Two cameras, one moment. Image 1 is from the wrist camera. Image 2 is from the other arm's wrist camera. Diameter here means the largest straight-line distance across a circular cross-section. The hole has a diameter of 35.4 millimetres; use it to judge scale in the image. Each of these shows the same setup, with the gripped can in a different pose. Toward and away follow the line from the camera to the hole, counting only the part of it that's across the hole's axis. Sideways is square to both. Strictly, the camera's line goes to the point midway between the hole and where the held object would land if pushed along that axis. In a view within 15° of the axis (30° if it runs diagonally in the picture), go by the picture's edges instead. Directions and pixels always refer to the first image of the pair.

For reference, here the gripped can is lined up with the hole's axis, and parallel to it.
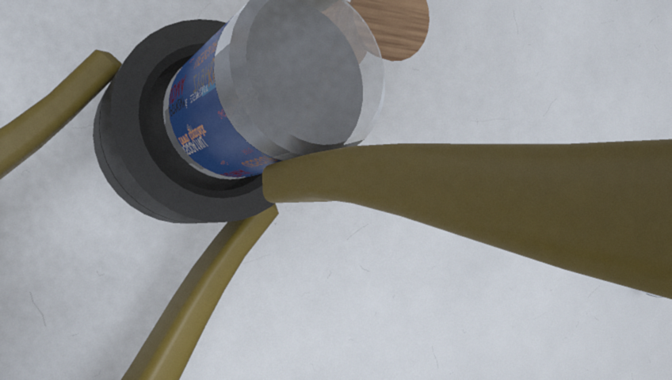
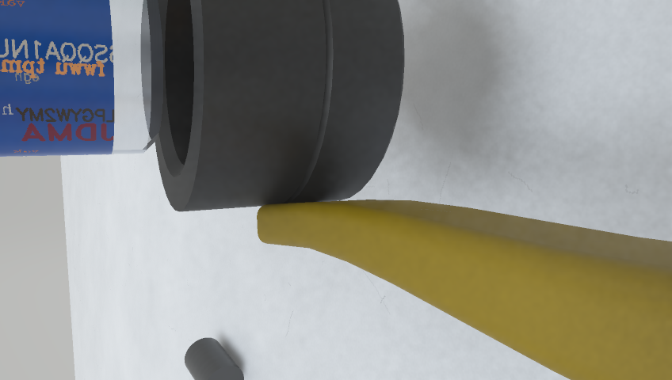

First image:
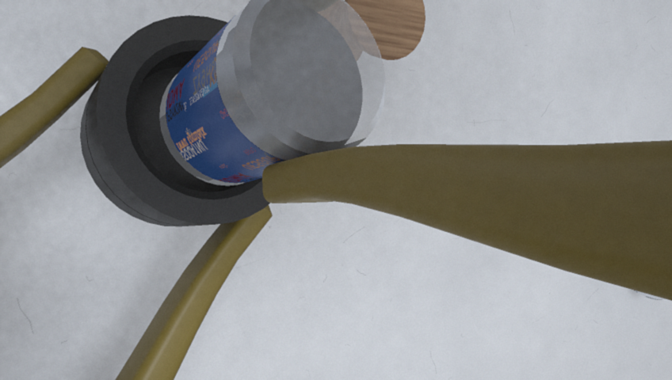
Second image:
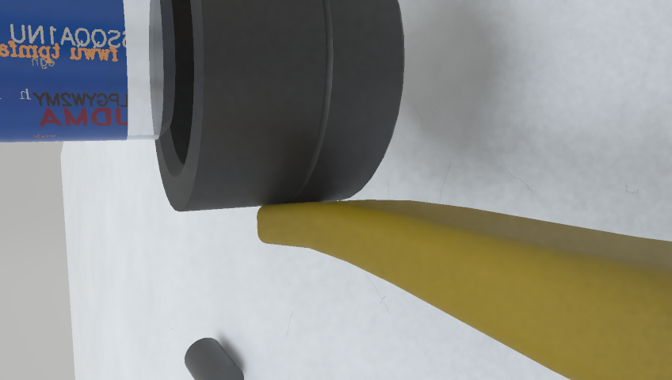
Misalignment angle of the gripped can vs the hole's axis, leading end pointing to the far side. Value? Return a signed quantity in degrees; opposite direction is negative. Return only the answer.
-2
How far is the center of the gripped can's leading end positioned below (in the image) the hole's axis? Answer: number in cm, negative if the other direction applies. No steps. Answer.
+0.22
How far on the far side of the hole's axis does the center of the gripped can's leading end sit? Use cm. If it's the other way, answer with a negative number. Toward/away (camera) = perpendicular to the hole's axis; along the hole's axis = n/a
+0.12
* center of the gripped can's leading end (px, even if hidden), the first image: (221, 124)
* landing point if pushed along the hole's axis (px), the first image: (220, 125)

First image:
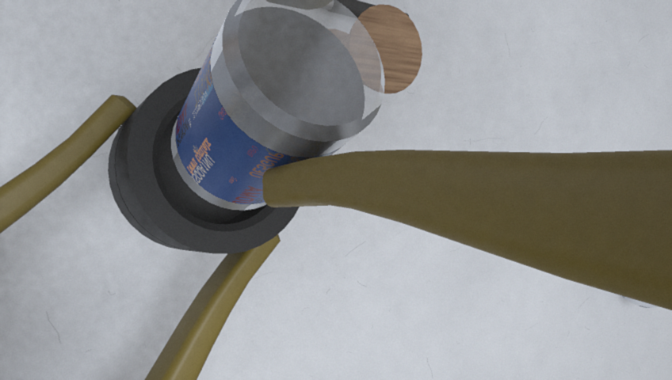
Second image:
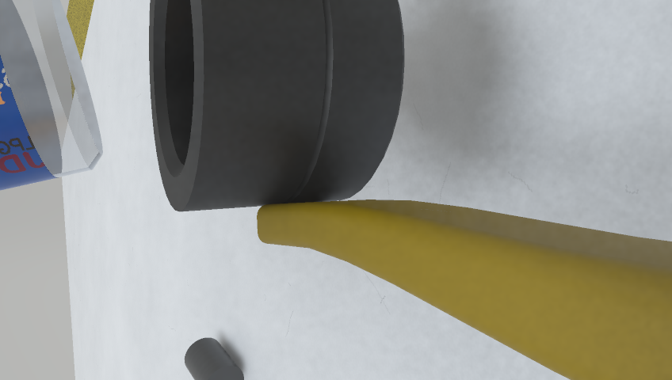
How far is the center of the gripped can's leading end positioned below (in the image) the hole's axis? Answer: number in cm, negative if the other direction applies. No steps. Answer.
-0.12
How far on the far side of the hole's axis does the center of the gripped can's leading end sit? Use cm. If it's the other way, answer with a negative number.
-0.32
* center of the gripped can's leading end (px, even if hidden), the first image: (233, 152)
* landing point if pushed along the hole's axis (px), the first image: (214, 159)
